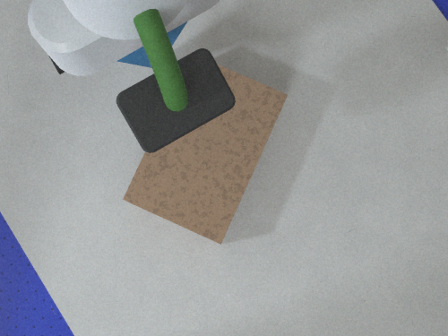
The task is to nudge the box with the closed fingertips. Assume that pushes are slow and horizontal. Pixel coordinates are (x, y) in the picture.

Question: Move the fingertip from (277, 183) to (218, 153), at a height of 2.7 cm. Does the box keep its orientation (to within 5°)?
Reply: Yes.
